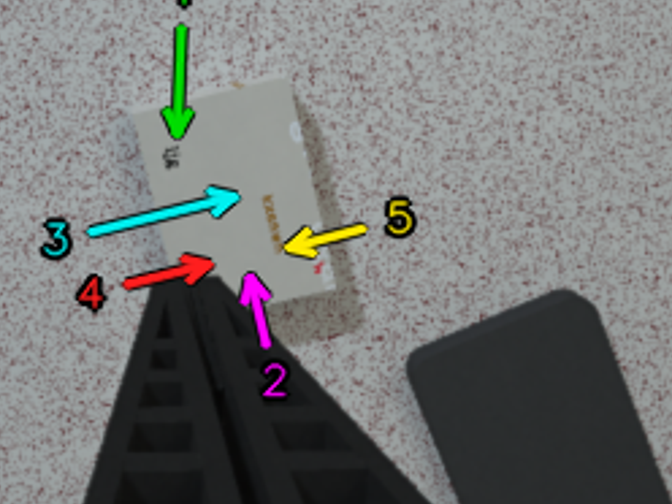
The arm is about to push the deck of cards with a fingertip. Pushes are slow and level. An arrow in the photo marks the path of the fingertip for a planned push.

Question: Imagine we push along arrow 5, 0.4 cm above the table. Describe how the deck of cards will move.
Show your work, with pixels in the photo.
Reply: The push goes from [362, 228] to [289, 247].
In the photo, it goes mostly left.
The center of mass is at [232, 196].
The push's line passes below the center of mass.
Pushing left, below the center of mass, turns it clockwise.
Answer: It slides, and turns clockwise by about 15° (seen from above).
